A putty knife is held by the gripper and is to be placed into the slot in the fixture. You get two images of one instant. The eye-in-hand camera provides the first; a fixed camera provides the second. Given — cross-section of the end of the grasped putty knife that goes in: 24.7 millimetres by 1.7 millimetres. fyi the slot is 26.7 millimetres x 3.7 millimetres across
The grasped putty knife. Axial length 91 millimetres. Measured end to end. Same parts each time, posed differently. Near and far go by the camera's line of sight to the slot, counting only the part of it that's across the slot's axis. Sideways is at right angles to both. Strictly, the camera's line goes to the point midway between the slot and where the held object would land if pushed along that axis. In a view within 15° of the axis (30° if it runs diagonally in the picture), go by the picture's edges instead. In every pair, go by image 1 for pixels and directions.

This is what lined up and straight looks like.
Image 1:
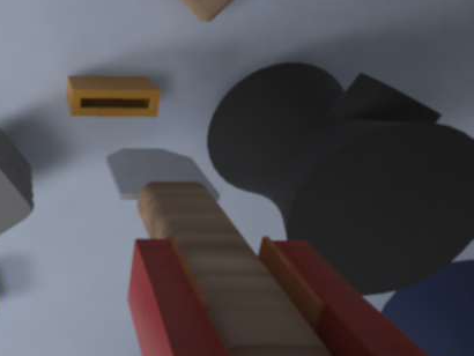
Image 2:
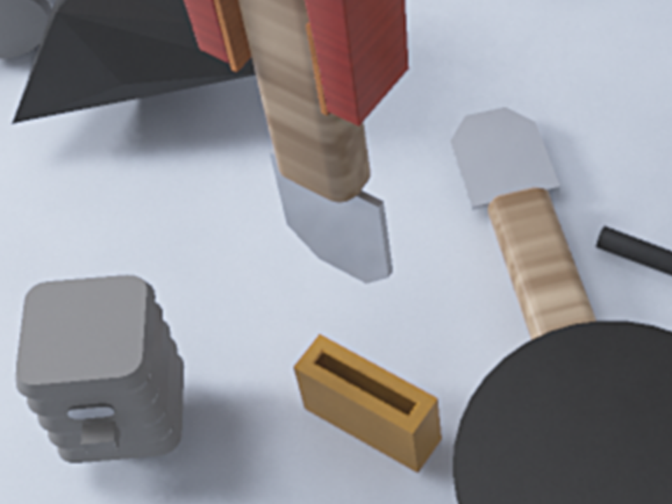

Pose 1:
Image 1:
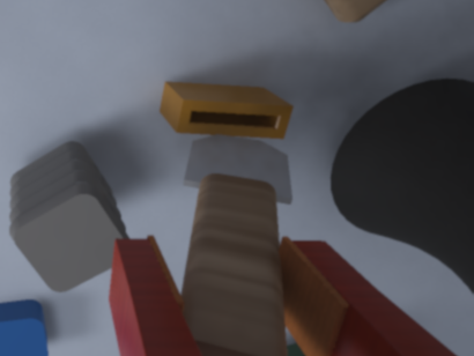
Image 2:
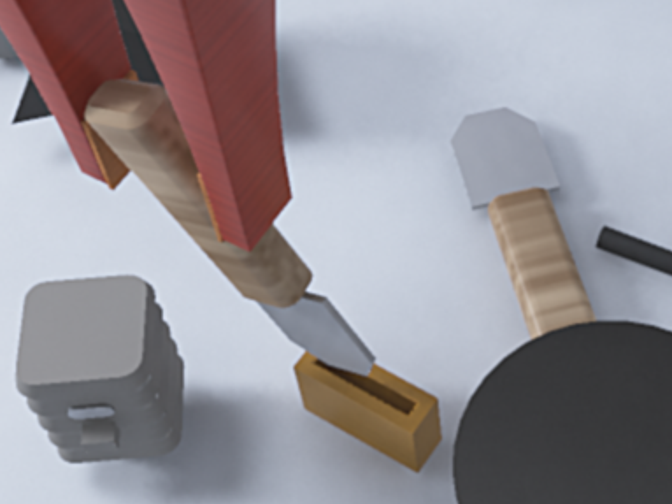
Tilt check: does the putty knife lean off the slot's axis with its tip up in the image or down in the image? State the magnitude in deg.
up, 5 degrees

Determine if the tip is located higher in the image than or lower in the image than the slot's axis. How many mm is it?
lower, 2.7 mm

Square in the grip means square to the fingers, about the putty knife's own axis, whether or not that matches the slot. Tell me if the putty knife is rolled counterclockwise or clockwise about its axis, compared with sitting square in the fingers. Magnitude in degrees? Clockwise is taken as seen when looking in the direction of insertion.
counterclockwise, 1 degree
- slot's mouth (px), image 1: (234, 119)
